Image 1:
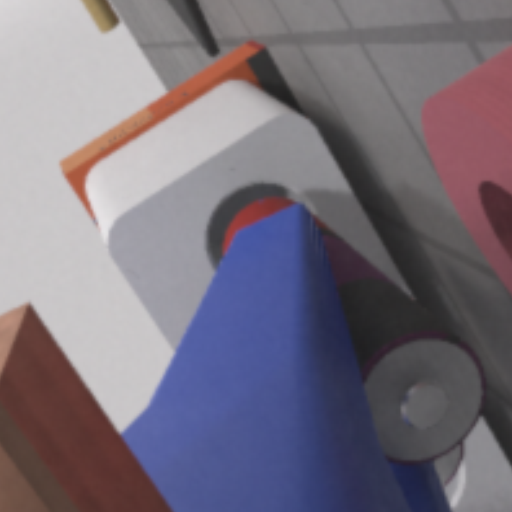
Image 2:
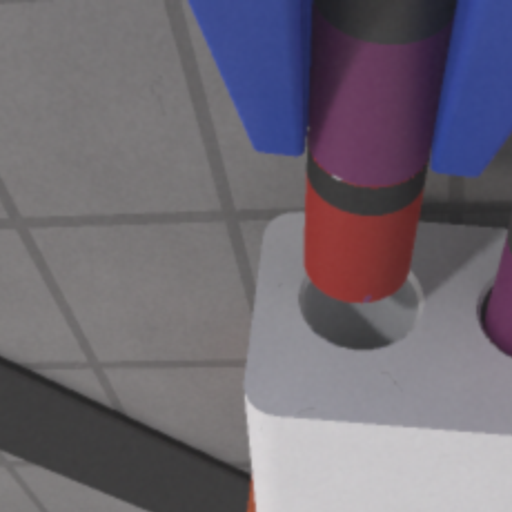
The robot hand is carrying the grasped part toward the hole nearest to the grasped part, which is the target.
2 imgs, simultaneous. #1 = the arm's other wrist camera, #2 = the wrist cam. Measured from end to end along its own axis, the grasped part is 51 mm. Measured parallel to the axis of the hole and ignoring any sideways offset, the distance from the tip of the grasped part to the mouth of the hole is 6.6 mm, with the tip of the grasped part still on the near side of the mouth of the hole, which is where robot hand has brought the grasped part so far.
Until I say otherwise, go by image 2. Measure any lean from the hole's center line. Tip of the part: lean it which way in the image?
Right

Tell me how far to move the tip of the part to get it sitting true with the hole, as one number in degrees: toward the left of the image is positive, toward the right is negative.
-2°

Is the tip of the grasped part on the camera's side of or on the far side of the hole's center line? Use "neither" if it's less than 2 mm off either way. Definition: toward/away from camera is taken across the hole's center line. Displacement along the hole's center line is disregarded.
neither

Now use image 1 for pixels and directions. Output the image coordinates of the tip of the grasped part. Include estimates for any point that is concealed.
(271, 244)

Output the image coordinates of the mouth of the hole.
(263, 236)

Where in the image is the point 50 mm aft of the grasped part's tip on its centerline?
(421, 400)

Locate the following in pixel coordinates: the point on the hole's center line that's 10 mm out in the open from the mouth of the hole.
(281, 257)

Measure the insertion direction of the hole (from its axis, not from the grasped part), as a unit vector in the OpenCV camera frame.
[-0.17, -0.22, 0.96]

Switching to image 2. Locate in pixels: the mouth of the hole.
(361, 299)

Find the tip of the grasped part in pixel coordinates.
(356, 263)

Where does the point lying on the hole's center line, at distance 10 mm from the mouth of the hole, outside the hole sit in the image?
(365, 243)

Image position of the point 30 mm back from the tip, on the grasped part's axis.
(380, 39)

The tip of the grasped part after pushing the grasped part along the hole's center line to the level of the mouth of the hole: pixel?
(354, 298)

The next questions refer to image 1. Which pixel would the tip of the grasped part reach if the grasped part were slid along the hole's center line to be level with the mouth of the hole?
(260, 231)
